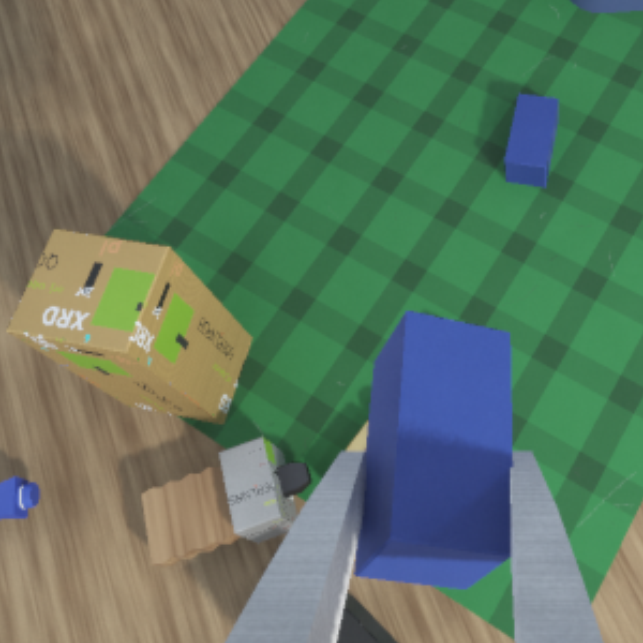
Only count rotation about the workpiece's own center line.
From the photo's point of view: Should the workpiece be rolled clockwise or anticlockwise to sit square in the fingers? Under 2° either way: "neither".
anticlockwise
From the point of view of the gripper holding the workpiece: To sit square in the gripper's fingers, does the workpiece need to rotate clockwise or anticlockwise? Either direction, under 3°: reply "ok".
anticlockwise
